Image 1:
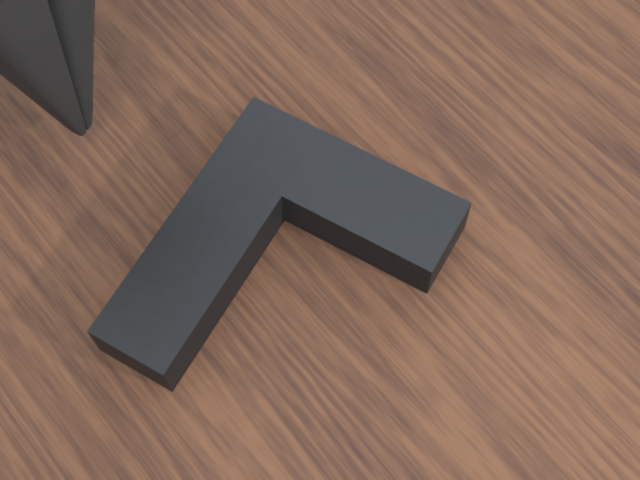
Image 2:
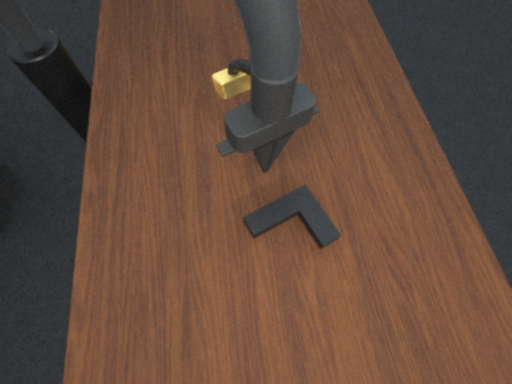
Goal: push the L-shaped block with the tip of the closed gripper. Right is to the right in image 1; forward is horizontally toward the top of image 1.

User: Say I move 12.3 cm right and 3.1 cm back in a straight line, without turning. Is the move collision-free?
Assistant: No
